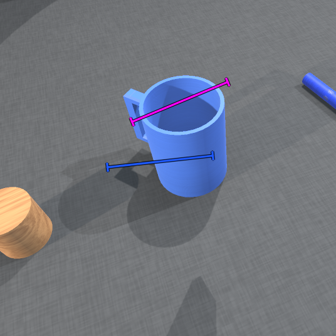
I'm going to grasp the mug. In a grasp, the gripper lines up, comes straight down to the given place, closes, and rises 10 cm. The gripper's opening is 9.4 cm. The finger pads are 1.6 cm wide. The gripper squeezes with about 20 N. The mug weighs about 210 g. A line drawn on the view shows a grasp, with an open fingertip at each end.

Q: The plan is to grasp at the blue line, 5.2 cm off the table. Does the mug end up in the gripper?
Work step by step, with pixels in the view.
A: Open fingertips: (107, 167) and (212, 155)
Way in: a finger hits the mug at (211, 124).
Answer: No.
